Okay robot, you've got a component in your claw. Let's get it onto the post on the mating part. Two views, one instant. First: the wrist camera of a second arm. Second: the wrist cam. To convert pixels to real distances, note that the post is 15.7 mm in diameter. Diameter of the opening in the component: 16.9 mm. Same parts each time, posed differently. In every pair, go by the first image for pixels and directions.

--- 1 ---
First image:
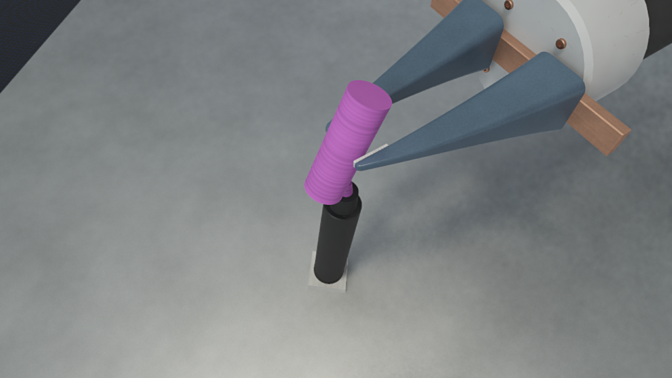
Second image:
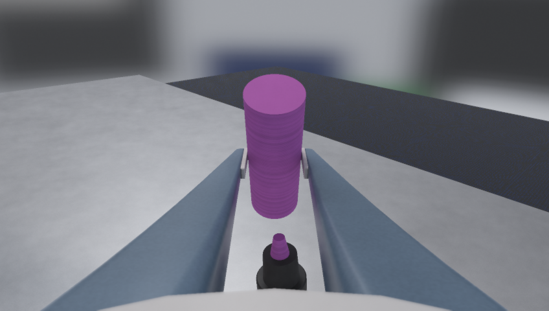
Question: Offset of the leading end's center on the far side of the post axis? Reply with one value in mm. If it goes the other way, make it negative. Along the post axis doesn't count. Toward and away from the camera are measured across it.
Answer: -12
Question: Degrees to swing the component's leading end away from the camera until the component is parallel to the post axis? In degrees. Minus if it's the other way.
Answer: 15
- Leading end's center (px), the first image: (323,189)
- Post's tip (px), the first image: (347,182)

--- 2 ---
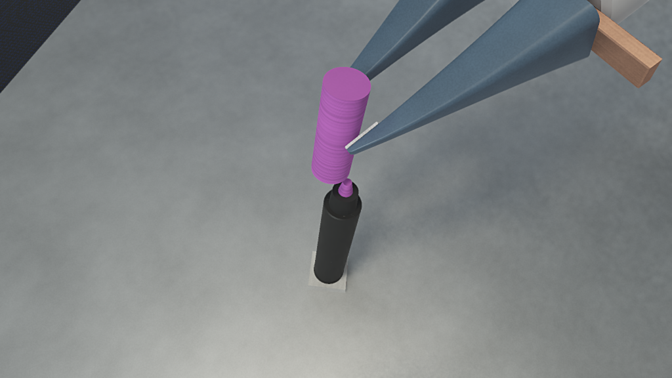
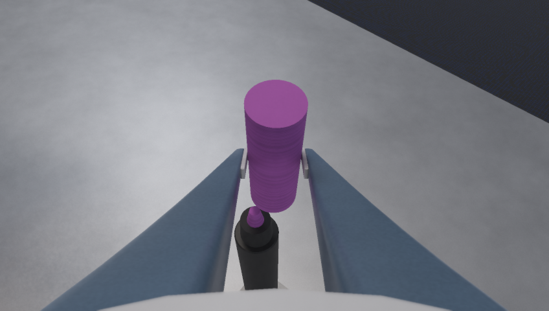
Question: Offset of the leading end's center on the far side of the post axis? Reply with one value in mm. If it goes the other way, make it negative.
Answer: 2
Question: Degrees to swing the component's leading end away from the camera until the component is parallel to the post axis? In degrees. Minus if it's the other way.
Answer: 2
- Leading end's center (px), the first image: (330,168)
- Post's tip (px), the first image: (347,182)

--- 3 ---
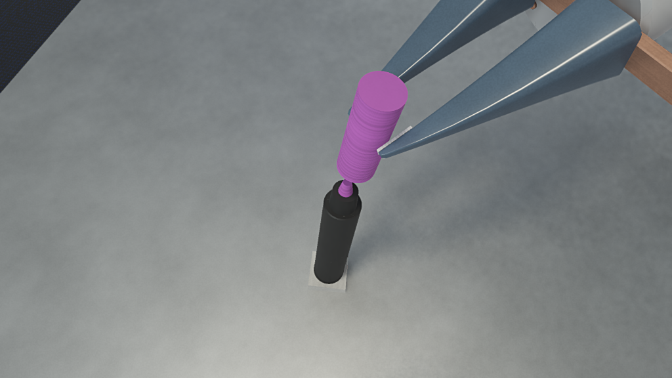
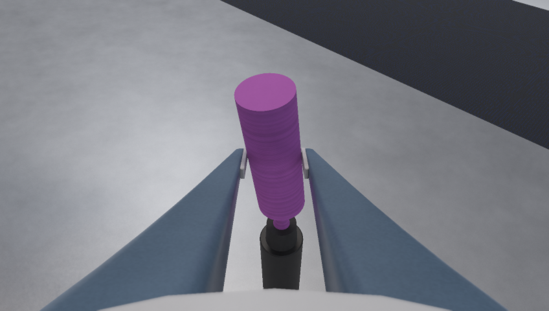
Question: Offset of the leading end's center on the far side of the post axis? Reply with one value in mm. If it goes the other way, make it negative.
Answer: 2
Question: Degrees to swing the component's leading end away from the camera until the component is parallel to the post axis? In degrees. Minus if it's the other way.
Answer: -4
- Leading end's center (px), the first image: (356,165)
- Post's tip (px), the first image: (347,182)

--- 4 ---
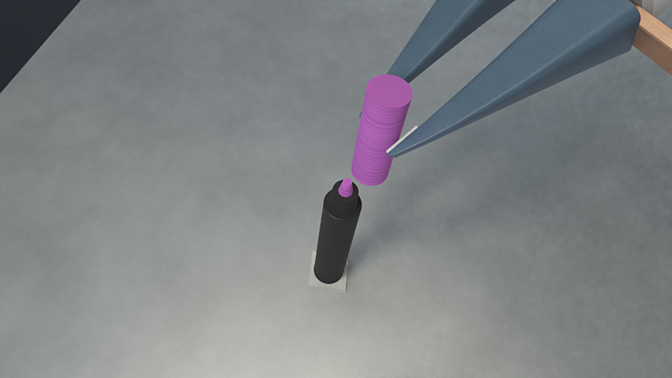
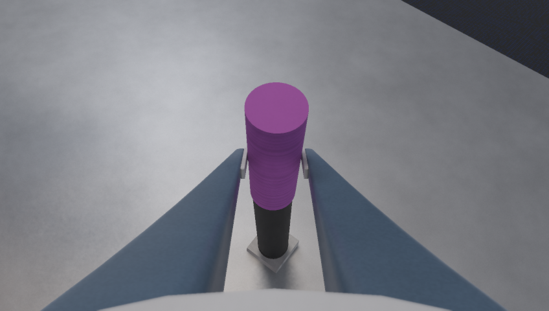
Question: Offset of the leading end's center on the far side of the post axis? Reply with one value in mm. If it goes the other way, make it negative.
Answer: 10
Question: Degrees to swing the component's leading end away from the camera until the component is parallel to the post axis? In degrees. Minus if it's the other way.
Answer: 1
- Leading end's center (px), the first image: (369,170)
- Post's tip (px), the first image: (347,182)
